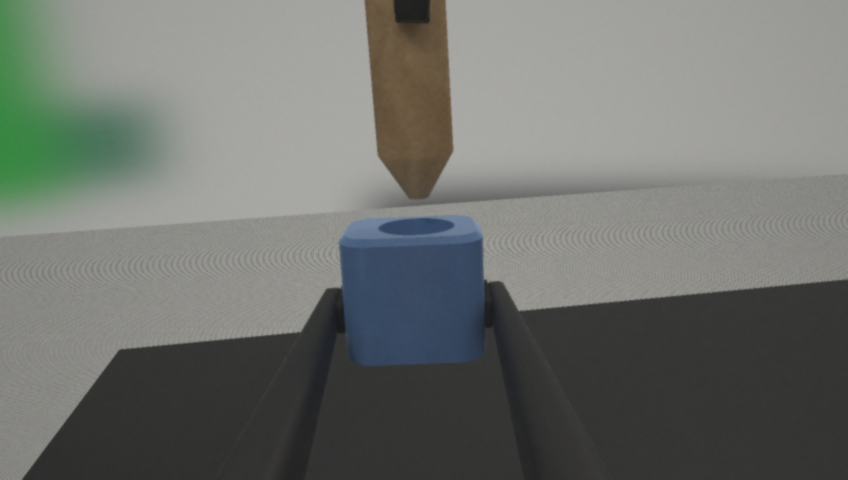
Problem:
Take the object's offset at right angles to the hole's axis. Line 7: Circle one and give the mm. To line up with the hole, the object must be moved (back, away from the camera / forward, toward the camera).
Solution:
Forward, toward the camera, 3.9 mm

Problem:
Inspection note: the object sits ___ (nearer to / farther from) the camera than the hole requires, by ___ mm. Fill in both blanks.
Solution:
Farther from, 3.9 mm

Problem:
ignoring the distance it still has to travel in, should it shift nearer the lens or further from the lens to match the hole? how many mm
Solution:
nearer the lens, 3.9 mm

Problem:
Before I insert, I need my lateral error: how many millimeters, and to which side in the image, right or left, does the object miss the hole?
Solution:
1.0 mm, right

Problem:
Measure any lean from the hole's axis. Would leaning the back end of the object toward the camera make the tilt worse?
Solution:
Yes

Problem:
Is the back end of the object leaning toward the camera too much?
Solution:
Yes
